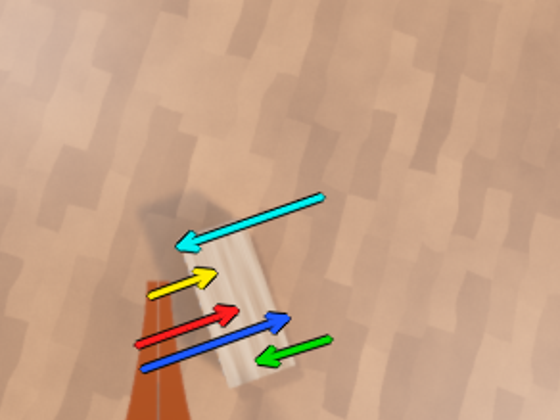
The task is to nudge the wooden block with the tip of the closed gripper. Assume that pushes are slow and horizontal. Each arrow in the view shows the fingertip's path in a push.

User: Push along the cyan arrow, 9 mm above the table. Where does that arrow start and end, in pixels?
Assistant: From (321, 197) to (180, 246)

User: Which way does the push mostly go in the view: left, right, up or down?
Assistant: left

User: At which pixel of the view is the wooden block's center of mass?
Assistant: (233, 298)

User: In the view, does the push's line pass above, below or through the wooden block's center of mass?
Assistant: Above it

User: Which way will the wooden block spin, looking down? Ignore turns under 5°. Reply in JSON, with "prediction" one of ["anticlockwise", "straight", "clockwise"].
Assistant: {"prediction": "anticlockwise"}
